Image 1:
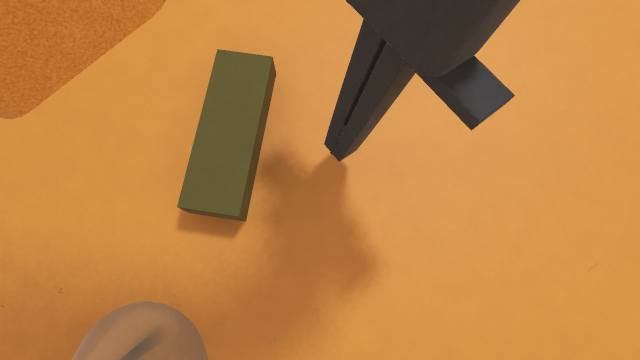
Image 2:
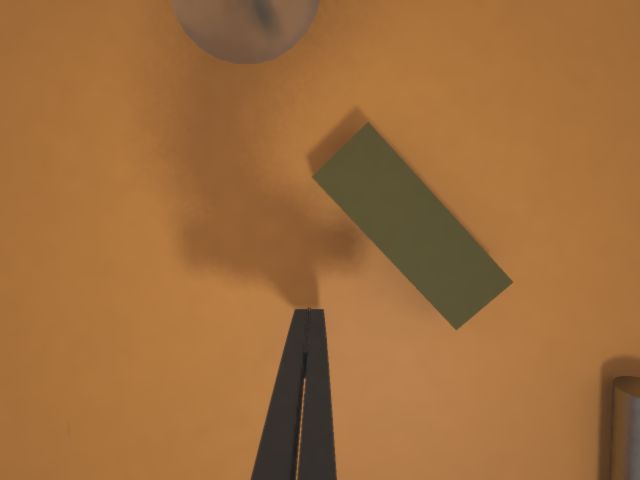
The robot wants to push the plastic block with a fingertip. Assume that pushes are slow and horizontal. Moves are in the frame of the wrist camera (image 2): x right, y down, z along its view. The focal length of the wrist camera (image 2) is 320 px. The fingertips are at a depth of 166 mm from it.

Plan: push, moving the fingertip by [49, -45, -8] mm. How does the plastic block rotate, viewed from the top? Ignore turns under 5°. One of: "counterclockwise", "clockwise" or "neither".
neither
